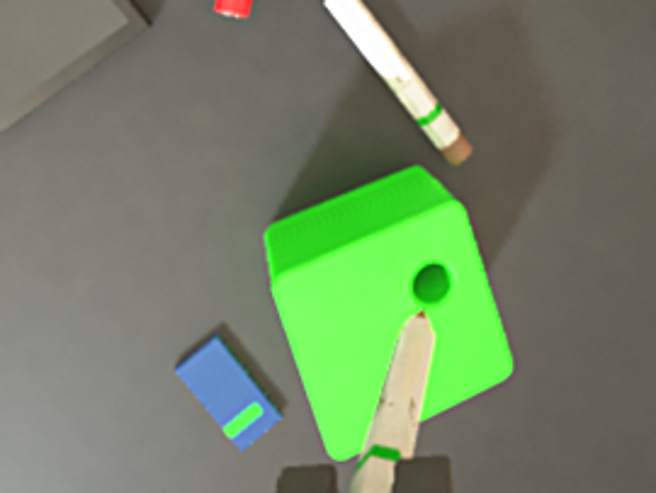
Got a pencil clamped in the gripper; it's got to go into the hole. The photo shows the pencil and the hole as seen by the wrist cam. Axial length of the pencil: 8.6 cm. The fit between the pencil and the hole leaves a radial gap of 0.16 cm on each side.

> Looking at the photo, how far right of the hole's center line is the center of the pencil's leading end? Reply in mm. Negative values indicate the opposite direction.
-9
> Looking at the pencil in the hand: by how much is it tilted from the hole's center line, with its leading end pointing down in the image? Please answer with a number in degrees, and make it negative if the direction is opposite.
-0.2
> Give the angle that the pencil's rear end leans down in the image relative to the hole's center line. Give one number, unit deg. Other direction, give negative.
0.2
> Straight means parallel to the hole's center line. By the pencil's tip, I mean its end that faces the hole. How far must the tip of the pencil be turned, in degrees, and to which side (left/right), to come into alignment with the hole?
21.4 degrees, left
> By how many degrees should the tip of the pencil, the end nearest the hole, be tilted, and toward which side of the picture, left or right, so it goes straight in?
21.4° to the left
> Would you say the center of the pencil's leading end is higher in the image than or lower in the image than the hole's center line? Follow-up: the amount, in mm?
higher, 2 mm
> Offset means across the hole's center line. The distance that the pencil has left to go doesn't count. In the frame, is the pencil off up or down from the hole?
up
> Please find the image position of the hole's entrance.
(433, 284)
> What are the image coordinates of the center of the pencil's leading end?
(422, 310)
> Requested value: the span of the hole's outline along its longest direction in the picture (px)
45 px
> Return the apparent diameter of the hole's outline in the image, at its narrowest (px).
39 px
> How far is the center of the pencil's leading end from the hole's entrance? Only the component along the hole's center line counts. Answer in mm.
20 mm
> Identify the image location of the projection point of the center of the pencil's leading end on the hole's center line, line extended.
(453, 313)
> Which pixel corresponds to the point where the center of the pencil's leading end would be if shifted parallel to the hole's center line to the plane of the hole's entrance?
(405, 281)
